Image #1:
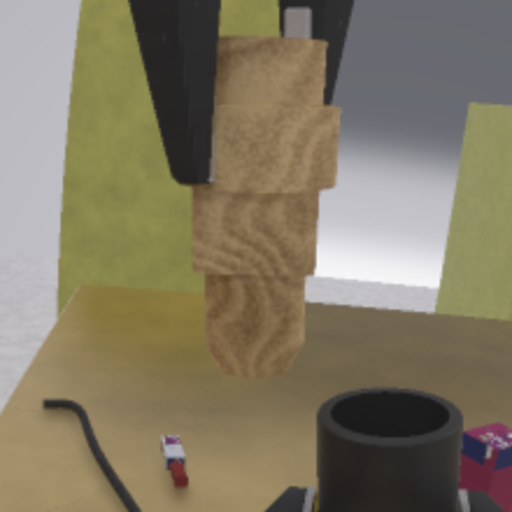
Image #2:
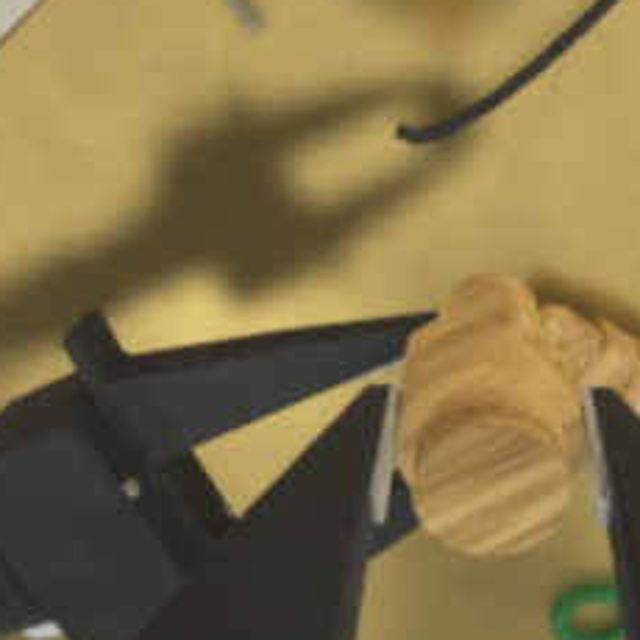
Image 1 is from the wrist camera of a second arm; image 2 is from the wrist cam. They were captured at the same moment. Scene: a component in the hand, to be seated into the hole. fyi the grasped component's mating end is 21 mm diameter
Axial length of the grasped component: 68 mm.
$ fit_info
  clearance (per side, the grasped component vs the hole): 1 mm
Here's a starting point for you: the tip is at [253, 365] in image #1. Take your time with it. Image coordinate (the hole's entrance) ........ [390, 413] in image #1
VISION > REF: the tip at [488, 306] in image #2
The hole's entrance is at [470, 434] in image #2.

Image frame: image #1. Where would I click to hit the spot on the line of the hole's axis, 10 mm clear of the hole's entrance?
[391, 363]
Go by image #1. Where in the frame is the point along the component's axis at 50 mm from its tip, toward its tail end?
[259, 129]
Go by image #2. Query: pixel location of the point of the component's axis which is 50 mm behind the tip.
[490, 432]
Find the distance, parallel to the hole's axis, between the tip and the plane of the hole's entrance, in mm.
3 mm
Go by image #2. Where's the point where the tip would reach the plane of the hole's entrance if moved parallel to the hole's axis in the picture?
[487, 301]
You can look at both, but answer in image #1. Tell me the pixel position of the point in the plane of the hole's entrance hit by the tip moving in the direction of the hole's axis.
[253, 377]
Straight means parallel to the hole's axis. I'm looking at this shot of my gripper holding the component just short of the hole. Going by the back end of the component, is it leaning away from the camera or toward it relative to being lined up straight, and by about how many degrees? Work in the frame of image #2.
Away from the camera, 2°
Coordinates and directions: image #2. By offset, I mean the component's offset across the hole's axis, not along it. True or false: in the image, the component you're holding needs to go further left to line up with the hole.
True
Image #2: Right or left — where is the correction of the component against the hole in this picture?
Left
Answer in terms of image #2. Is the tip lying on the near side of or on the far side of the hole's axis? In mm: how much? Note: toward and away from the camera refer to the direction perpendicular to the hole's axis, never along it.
Near side, 34 mm
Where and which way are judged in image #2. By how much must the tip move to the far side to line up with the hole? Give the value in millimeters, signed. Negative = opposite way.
34
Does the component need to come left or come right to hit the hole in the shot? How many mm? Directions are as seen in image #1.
Right, 28 mm
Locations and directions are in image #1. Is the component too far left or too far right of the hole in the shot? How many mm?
Left, 28 mm
